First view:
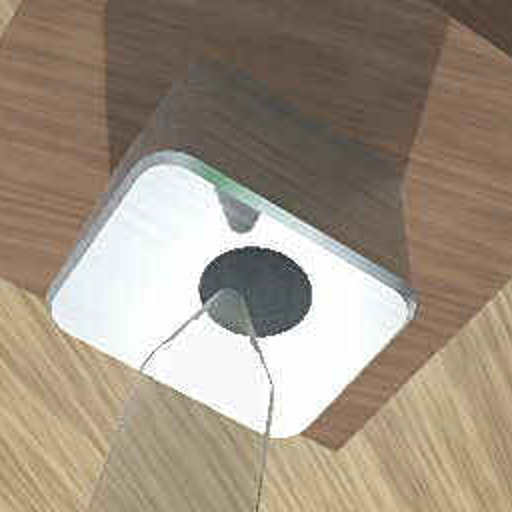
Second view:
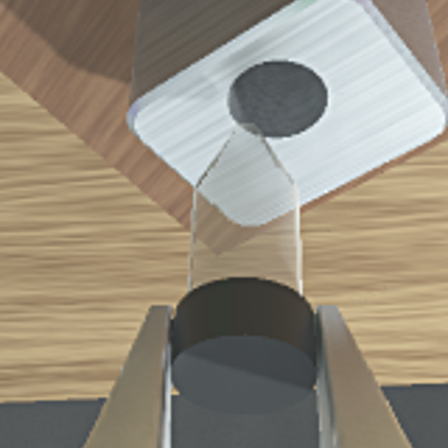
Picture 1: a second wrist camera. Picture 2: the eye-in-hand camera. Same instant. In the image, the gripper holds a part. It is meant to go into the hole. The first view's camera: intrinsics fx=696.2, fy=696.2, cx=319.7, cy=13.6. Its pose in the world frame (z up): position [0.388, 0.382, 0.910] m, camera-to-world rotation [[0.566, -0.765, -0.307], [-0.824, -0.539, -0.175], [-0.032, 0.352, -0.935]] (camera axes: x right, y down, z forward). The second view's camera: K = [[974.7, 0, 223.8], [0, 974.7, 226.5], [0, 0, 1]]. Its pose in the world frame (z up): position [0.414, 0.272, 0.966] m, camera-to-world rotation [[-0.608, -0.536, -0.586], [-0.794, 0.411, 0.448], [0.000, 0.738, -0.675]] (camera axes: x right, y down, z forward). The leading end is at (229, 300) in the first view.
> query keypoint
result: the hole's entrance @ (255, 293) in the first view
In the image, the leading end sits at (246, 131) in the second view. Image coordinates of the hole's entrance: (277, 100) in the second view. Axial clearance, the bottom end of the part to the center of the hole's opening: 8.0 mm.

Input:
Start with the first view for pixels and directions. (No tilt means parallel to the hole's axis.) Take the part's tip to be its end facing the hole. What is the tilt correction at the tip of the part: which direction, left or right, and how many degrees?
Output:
Left, 2°
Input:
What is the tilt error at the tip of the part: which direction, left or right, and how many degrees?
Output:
Right, 2°
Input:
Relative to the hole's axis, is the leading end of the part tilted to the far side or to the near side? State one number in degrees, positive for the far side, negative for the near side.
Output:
+1
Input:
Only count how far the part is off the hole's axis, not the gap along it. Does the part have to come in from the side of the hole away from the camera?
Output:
No
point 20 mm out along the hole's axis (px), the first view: (240, 388)
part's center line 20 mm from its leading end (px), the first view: (202, 404)
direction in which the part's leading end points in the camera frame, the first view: [0.06, -0.34, 0.94]
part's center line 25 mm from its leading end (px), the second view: (245, 225)
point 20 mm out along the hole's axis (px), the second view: (281, 168)
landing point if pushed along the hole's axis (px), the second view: (246, 105)
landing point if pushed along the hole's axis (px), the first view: (236, 267)
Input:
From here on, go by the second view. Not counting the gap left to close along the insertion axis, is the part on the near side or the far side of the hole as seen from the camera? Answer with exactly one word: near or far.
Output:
far
